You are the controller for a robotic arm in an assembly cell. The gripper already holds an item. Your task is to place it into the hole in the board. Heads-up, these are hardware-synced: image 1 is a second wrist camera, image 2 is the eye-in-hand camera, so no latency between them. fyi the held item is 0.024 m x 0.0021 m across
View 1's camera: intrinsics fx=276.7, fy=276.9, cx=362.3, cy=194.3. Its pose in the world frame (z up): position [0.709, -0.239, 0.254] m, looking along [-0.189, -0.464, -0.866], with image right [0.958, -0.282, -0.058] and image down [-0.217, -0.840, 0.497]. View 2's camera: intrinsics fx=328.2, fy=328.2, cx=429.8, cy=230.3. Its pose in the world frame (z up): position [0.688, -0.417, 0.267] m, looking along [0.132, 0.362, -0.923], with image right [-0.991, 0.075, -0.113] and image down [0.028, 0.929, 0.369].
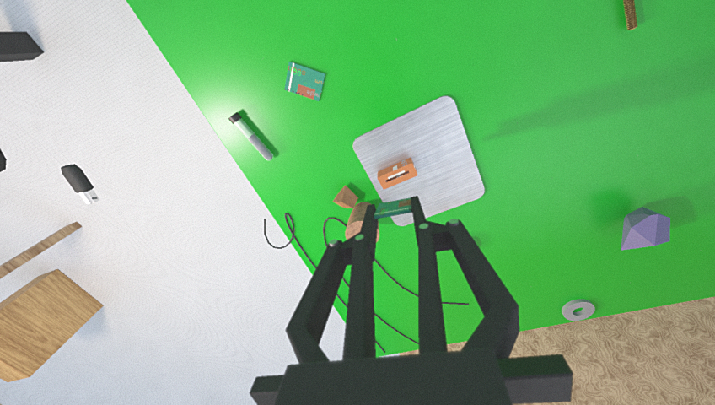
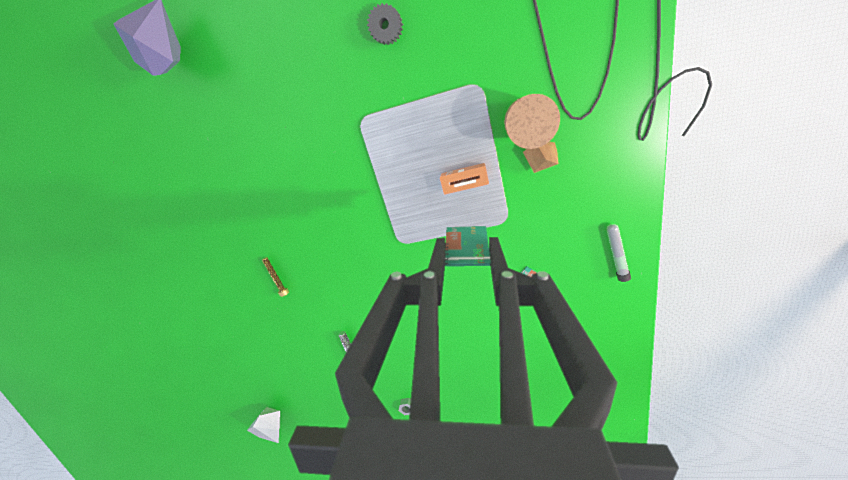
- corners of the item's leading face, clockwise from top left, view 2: (446, 226), (486, 225), (485, 228), (446, 229)
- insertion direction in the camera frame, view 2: [0.11, -0.37, 0.92]
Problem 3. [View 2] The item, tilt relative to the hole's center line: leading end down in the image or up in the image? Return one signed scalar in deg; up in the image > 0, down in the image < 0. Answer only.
+18
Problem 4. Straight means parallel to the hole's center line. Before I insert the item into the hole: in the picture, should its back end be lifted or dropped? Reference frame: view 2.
Lifted
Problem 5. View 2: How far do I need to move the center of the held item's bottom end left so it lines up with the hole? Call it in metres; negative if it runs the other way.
+0.003
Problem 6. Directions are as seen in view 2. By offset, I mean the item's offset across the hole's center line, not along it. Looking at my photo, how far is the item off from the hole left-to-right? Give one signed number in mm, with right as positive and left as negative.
+3 mm
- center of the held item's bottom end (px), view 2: (466, 227)
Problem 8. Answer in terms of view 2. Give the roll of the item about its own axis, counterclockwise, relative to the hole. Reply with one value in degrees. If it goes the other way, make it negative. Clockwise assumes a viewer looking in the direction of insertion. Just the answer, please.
-12
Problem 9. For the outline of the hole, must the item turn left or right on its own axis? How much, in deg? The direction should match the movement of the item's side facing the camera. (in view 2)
left, 12 degrees
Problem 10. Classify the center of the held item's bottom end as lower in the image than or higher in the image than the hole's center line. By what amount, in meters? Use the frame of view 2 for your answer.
lower, 0.013 m
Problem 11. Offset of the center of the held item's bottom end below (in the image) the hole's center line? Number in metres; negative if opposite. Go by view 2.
+0.013
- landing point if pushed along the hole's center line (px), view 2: (467, 197)
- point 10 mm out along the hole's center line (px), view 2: (464, 183)
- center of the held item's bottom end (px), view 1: (395, 201)
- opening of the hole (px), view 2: (464, 180)
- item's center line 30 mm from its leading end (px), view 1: (392, 213)
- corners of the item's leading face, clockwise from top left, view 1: (379, 203), (411, 197), (412, 200), (379, 206)
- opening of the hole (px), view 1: (397, 176)
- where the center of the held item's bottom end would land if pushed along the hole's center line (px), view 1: (392, 164)
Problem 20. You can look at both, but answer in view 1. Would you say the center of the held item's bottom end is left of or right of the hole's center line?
left
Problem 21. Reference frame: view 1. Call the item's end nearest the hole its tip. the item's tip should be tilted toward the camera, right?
yes
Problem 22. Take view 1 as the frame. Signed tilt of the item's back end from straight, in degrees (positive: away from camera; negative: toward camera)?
-17°
